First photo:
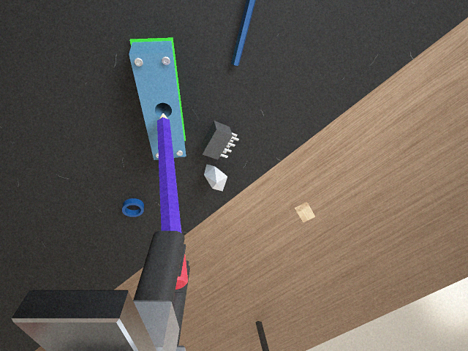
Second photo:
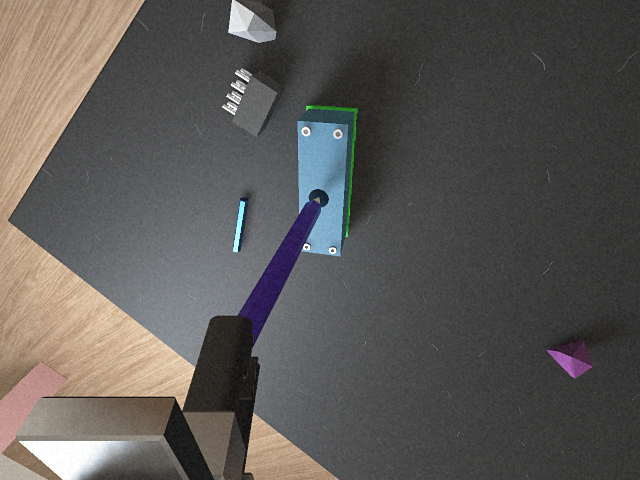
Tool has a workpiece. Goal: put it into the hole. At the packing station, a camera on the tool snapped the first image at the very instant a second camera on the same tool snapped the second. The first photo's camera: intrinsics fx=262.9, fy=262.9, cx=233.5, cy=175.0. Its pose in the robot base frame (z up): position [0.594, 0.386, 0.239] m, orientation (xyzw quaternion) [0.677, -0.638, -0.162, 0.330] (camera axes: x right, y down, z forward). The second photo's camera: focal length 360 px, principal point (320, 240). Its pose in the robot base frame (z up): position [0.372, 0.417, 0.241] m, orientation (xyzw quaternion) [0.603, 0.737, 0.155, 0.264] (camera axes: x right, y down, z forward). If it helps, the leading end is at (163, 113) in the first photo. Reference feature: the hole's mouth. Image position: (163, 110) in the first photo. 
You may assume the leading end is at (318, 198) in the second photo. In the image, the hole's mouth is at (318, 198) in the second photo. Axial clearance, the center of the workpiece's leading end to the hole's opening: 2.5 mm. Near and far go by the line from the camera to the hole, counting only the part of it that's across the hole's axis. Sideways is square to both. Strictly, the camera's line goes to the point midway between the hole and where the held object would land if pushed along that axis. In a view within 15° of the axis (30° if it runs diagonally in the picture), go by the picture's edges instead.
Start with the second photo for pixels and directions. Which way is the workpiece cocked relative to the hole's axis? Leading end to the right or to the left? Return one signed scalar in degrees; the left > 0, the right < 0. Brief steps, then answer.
Leading end at (318, 198)
50 mm back along its center line: (297, 236)
If it were straight, that would be at (299, 239)
The difference has a component of 3.5 px to the left
At about 1.85 px/mm, that's 3.5 / 1.85 = 1.9 mm
Its rear end leans asin(1.9 / 50) = 2° that way, so its leading end points to the right
Answer: -2
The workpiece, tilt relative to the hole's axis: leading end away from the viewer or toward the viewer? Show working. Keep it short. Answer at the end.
If it were straight, the workpiece would be seen about 30° from end-on
It's seen about 28° from end-on
Its rear end leans 30 - 28 = 2° toward the viewer, so its leading end points away from the viewer
Answer: Away
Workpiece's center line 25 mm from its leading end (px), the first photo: (164, 130)
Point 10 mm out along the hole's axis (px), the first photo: (163, 116)
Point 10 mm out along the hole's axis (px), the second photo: (315, 205)
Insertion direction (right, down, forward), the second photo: [0.20, -0.55, 0.81]
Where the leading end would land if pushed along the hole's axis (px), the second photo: (319, 196)
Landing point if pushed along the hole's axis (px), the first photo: (163, 112)
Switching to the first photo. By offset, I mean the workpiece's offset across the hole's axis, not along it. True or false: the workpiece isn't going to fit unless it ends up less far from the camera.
True
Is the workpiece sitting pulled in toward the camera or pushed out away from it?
Pushed out away from the camera, 1.7 mm.
